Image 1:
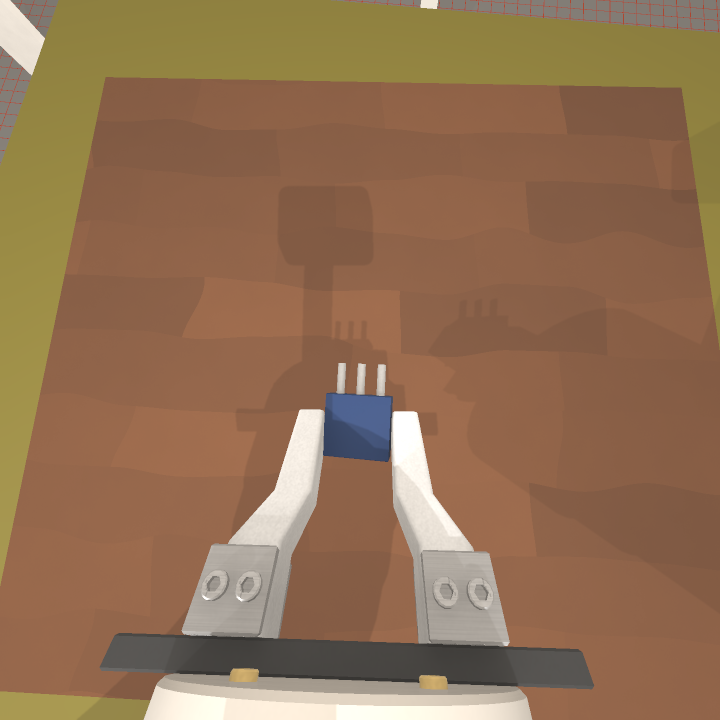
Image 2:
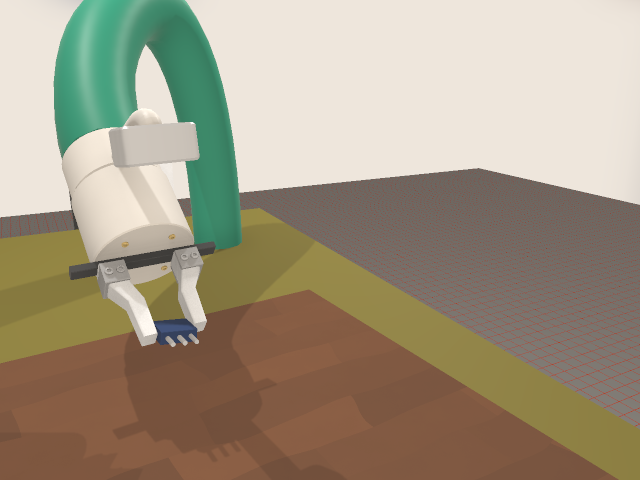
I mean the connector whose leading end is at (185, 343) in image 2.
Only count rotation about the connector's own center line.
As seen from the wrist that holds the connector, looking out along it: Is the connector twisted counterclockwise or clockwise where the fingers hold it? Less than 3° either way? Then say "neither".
counterclockwise

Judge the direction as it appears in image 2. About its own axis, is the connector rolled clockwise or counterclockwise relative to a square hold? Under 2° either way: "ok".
clockwise

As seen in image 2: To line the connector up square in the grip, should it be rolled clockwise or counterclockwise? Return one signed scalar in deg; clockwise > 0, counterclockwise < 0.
-8.6
